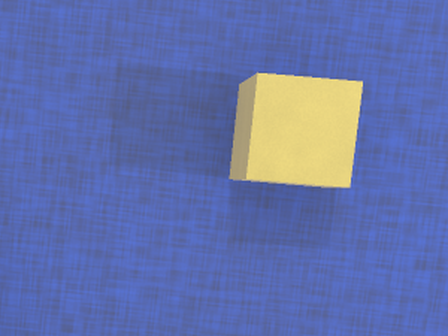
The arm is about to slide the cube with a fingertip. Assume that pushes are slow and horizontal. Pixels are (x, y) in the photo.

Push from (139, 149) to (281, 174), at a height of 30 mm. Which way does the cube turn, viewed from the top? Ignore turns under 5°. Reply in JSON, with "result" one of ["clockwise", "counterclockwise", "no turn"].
{"result": "counterclockwise"}
